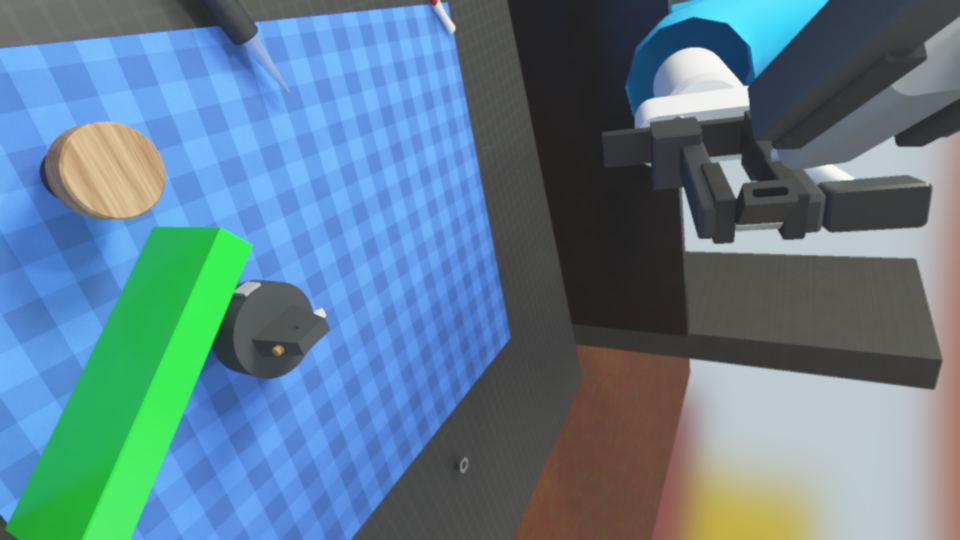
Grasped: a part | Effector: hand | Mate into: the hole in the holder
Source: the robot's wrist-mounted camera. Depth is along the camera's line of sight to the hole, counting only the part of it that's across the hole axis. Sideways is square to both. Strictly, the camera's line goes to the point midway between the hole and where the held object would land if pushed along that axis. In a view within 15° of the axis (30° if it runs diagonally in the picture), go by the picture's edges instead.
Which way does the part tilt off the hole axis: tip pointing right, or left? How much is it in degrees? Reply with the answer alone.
left, 17 degrees

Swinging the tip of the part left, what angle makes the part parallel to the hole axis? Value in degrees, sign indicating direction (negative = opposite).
-17

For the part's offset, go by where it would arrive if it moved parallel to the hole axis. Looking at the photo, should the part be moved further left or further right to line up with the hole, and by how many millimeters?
Further right, 2 mm

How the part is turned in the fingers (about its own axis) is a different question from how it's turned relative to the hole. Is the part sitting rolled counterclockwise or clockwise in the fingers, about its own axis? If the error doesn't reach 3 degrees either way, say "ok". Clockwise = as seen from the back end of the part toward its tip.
counterclockwise

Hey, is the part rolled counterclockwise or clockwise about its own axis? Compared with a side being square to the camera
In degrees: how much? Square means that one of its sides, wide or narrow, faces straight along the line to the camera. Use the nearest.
clockwise, 26 degrees

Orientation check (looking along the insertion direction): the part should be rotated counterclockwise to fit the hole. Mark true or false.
False

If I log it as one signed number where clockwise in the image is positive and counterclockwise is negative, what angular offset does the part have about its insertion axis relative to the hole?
-10°

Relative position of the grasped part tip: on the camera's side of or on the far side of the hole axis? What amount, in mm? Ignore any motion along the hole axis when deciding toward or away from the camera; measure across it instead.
far side, 1 mm

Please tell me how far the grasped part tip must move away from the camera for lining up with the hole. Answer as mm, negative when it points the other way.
-1
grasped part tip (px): (778, 158)
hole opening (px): (770, 192)
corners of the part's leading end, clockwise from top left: (769, 158), (785, 155), (786, 159), (770, 162)
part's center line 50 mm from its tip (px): (925, 52)
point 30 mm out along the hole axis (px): (797, 142)
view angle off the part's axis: 36 degrees
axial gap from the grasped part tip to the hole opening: 17 mm
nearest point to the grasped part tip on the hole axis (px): (784, 165)
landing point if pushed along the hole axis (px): (764, 185)
